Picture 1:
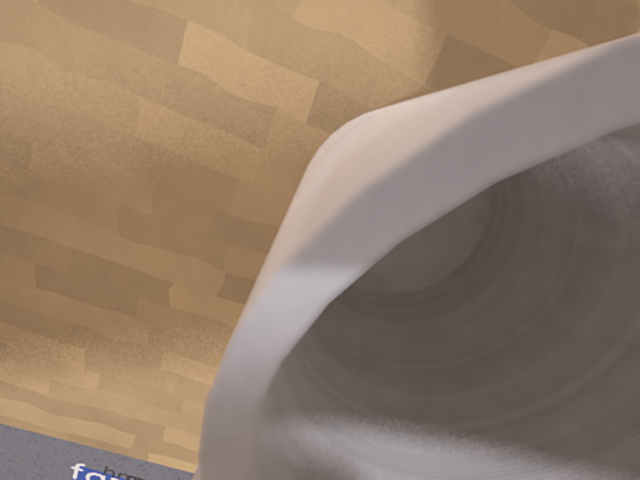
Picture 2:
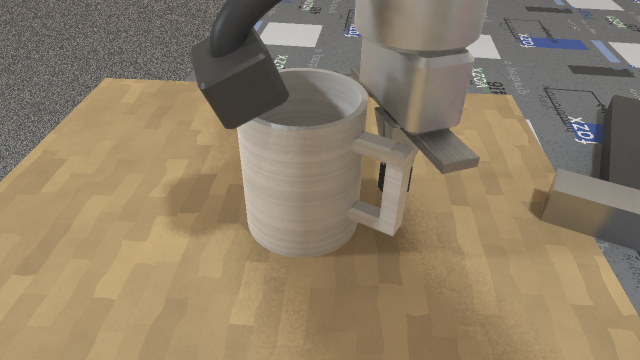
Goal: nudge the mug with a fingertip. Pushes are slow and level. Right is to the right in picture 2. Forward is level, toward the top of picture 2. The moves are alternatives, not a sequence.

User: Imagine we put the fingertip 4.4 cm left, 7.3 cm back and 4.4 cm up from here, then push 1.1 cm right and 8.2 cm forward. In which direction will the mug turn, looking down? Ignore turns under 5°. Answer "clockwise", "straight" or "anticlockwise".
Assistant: anticlockwise

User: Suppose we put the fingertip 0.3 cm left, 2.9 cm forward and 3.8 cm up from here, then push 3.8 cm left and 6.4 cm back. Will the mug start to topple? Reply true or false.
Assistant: false

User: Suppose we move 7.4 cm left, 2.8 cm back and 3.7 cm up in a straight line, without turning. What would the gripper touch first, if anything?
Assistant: The mug
